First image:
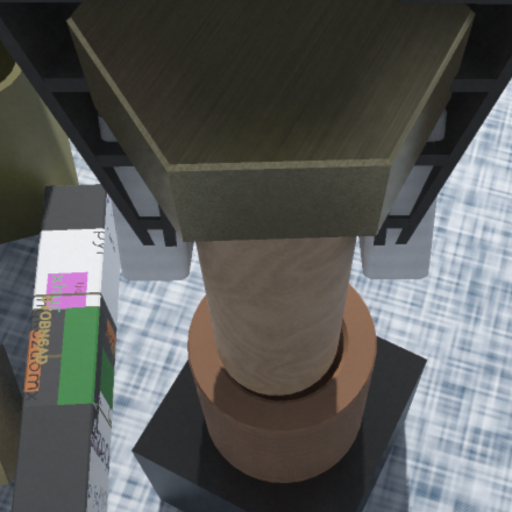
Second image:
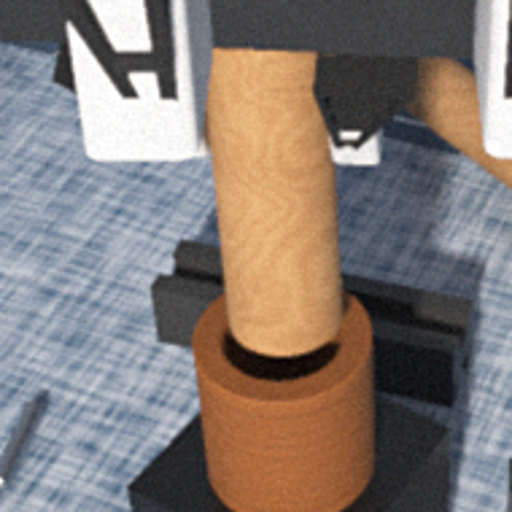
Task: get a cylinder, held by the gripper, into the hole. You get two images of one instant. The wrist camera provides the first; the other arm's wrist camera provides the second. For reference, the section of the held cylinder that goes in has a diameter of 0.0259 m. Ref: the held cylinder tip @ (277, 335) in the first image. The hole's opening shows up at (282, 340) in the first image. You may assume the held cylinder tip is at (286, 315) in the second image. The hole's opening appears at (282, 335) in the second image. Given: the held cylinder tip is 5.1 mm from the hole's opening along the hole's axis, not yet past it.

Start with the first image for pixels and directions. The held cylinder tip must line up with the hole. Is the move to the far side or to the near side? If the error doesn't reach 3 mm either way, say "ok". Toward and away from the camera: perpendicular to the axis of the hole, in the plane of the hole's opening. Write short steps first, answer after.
The first image: bottom at (277, 335), hole at (282, 340)
The second image: bottom at (286, 315), hole at (282, 335)
Let g be the gap along the axis, d the offset away from the first image's camera, and s the offset to the right in the first image
s ≈ -1.0 mm
In the first image it looks 0.9 mm out along the axis: 0.39 g + 0.92 d + 0.01 s = 0.9
In the second image it looks 4.3 mm out along the axis: 0.71 g - 0.7 d + 0.12 s = 4.3
Solving: g = 5.1 mm, d = -1.2 mm
Final answer: ok
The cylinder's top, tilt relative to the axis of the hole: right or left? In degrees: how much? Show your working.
Bottom at (277, 335)
50 mm back along its center line: (276, 224)
If it were straight, that would be at (272, 211)
The difference has a component of 3.3 px right
At about 6.29 px/mm, that's 3.3 / 6.29 = 0.5 mm
Its top leans asin(0.5 / 50) = 1° that way, so its bottom points left
Final answer: 1 deg right
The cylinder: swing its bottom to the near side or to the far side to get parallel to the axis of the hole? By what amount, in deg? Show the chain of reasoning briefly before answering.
Bottom at (277, 335)
50 mm back along its center line: (276, 224)
If it were straight, that would be at (272, 211)
The difference has a component of 13.0 px to the near side
At about 5.38 px/mm, that's 13.0 / 5.38 = 2.4 mm
Its top leans asin(2.4 / 50) = 3° that way, so its bottom points to the far side
Final answer: 3 deg to the near side
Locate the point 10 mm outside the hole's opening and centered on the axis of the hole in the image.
(281, 321)
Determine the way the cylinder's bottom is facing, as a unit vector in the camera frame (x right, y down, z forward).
[-0.04, 0.43, 0.90]
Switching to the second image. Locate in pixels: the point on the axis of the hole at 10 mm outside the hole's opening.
(279, 303)
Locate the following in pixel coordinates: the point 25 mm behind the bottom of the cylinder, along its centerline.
(279, 229)
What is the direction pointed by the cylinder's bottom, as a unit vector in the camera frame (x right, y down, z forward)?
[0.01, 0.83, 0.56]
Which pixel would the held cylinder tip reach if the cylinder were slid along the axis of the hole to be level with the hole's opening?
(287, 331)
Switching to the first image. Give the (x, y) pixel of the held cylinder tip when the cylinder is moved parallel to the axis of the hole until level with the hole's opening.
(277, 345)
